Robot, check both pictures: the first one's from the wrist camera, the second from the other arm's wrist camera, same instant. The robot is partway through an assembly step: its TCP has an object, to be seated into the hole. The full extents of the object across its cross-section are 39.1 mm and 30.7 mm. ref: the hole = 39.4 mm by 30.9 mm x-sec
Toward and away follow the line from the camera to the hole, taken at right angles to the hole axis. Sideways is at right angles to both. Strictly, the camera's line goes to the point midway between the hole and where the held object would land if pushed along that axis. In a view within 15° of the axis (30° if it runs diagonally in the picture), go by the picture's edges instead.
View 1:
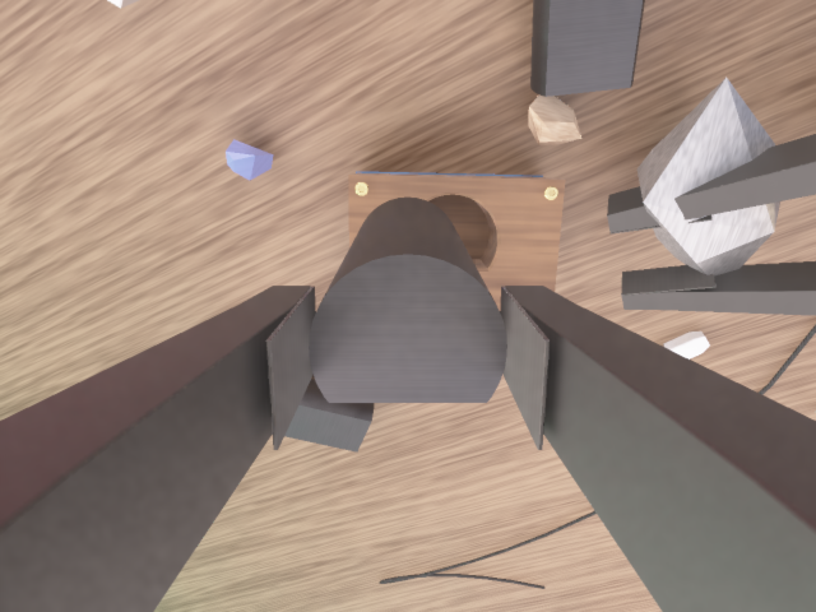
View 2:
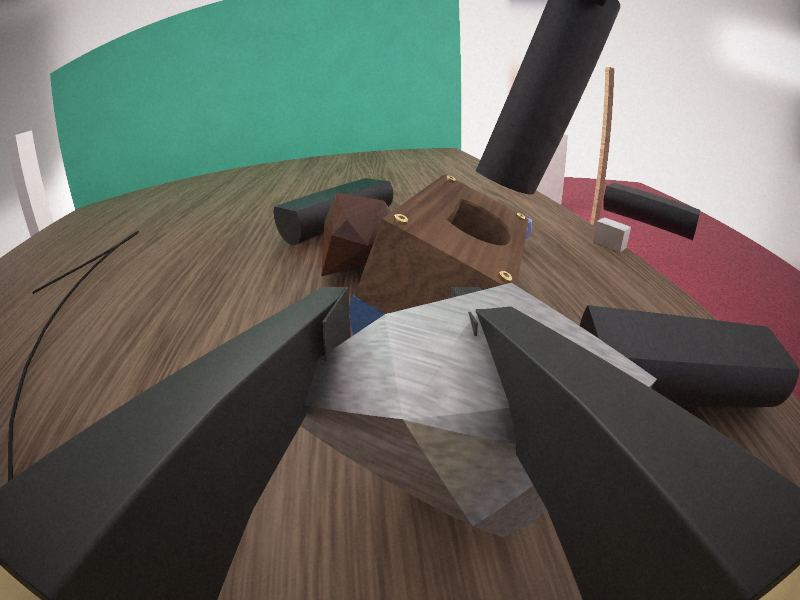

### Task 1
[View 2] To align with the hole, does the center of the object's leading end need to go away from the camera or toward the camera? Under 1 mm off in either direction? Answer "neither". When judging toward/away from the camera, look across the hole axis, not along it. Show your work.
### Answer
Tip at (500, 174), hole at (475, 219)
Gap along the axis ≈ 21.2 mm
Pushed straight in, it lands at (482, 209)
Its miss has a component of 12.2 px away from the camera
Scale that way ≈ 0.66 px/mm
Offset = 12.2 / 0.66 = 18.5 mm
Final answer: toward

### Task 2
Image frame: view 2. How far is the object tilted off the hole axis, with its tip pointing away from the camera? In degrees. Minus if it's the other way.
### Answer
0

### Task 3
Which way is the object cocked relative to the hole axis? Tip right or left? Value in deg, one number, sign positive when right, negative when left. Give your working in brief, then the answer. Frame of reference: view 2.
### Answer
Tip at (500, 174)
50 mm back along its center line: (540, 86)
If it were straight, that would be at (544, 88)
The difference has a component of 4.2 px left
At about 2.14 px/mm, that's 4.2 / 2.14 = 2.0 mm
Its tail end leans asin(2.0 / 50) = 2° that way, so its tip points right
Final answer: 2

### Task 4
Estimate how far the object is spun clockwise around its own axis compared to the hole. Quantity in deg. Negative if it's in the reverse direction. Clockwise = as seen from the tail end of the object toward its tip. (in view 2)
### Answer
-1
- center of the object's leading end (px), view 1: (407, 248)
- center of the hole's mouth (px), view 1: (451, 242)
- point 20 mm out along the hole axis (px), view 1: (455, 249)
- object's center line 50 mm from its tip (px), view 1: (407, 281)
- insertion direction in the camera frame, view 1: [0.00, -0.26, 0.97]
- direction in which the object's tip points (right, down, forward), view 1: [0.00, -0.29, 0.96]
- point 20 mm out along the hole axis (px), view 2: (494, 184)
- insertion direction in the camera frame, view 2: [-0.33, 0.71, 0.62]
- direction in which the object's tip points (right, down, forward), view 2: [-0.30, 0.73, 0.61]
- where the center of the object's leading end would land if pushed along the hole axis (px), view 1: (407, 240)

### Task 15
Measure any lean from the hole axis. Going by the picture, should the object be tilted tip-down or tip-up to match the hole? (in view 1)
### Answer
tip-down
